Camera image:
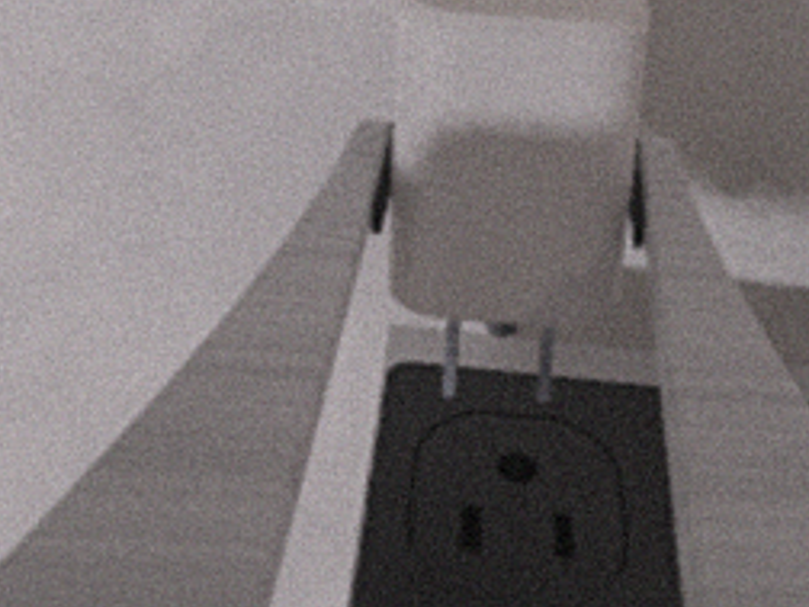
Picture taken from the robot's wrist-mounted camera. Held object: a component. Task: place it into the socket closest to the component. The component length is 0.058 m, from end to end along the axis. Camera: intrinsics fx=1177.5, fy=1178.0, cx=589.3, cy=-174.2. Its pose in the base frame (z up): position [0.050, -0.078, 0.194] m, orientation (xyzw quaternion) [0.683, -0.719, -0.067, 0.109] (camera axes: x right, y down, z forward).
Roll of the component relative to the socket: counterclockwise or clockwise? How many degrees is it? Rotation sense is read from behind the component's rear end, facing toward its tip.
Clockwise, 2°
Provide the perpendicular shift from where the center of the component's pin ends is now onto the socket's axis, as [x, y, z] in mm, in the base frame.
[-1.1, -5.1, 6.9]
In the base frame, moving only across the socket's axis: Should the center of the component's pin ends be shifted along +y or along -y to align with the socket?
-y
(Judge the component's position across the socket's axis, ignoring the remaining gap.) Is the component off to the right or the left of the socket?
It's off to the left.
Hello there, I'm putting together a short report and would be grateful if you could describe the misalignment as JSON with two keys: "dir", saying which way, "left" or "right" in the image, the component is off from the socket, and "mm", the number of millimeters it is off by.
{"dir": "left", "mm": 6.1}
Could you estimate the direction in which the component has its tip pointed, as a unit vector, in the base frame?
[-0.99, 0.13, -0.02]
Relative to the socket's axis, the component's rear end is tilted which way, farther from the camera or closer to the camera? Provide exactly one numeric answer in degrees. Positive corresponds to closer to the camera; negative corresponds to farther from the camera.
2
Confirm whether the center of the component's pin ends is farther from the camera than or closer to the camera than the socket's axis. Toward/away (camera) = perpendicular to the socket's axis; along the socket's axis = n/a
Farther
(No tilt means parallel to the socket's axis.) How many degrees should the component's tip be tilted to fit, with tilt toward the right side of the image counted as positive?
-5°
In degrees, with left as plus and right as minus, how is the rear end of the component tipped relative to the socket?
+5°
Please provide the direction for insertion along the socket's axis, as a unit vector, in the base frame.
[-0.98, 0.21, 0.00]
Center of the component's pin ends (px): (499, 357)
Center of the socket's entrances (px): (518, 498)
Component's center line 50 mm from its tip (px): (523, 29)
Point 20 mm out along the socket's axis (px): (541, 375)
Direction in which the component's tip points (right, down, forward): [-0.08, 0.96, 0.26]
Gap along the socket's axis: 16.6 mm
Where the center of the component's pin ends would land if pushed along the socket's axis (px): (481, 457)
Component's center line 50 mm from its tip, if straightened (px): (556, 28)
